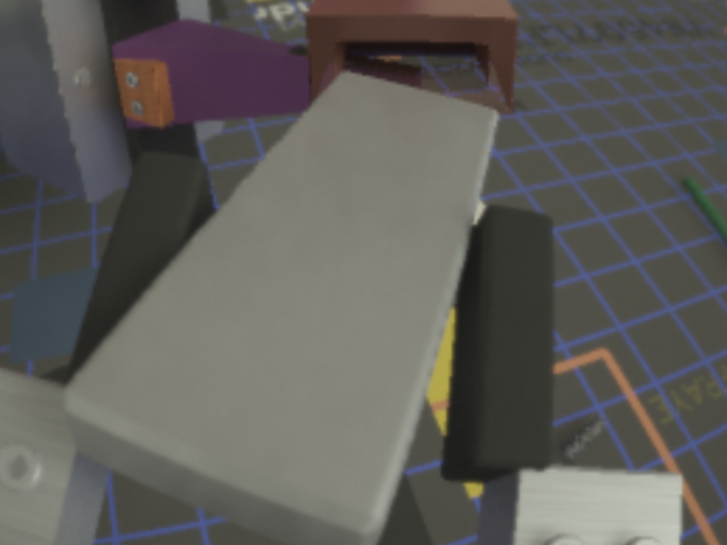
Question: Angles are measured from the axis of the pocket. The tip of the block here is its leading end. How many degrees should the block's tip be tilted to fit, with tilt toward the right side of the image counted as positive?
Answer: -12°
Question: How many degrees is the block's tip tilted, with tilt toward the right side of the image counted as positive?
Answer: 12°
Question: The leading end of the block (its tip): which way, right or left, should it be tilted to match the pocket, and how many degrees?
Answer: Left, 12°
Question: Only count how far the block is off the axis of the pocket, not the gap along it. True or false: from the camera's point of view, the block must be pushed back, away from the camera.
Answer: False
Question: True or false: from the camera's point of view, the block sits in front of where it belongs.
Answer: False
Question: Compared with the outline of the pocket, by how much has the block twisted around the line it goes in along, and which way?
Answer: Clockwise, 9°.
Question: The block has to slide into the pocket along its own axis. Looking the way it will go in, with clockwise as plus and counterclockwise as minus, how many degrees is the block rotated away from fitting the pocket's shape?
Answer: +9°
